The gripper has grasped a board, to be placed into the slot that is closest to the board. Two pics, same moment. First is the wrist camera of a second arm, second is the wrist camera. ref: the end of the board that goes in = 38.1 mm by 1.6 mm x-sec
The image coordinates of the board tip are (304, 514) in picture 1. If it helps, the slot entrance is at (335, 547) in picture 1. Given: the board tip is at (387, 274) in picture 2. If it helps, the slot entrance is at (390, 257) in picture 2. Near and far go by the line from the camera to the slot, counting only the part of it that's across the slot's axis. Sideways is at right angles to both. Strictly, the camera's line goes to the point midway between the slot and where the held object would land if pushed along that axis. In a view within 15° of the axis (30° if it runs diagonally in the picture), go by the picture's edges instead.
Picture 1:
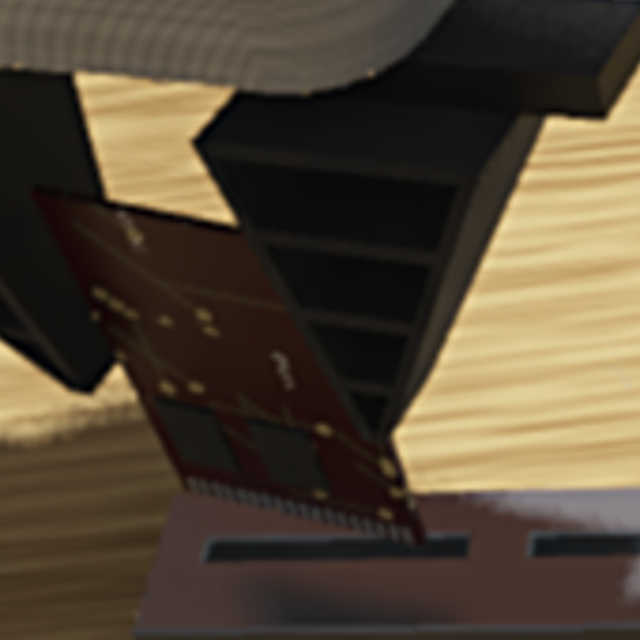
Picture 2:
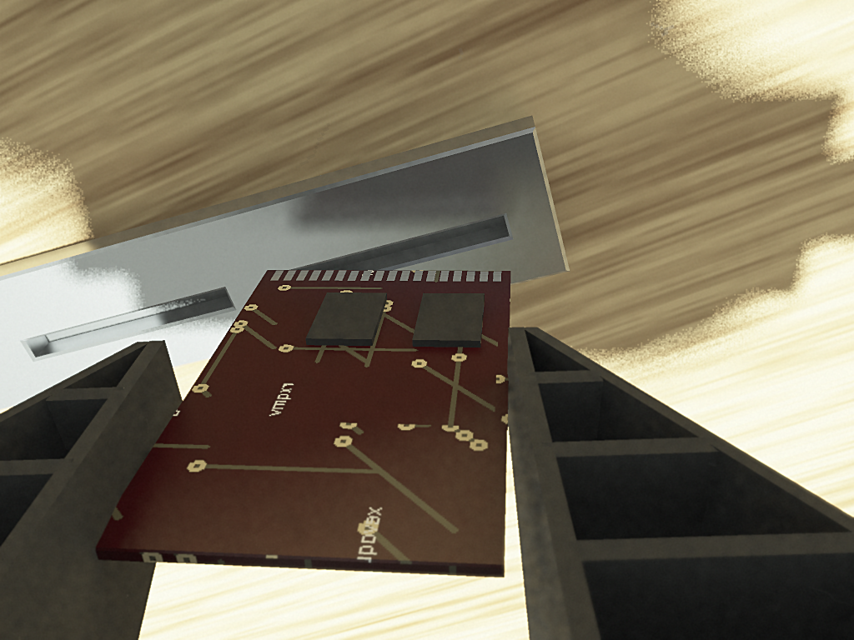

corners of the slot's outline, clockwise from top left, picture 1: (209, 539), (468, 534), (465, 555), (203, 559)
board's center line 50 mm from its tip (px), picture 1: (202, 279)
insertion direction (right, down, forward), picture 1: [0.09, 0.60, 0.79]
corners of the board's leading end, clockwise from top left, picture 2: (268, 269), (510, 270), (510, 279), (269, 278)
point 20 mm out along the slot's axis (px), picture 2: (378, 314)
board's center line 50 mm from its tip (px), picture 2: (317, 484)
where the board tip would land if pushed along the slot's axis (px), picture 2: (393, 245)
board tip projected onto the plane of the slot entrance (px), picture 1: (326, 557)
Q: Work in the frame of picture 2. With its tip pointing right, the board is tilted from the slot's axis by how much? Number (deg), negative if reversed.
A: 3
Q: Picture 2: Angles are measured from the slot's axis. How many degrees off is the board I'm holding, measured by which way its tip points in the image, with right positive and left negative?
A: 3°
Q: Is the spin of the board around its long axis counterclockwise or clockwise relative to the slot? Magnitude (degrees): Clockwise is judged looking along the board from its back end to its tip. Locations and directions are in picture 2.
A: clockwise, 14°
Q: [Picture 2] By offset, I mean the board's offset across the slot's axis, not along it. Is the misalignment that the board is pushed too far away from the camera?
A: No
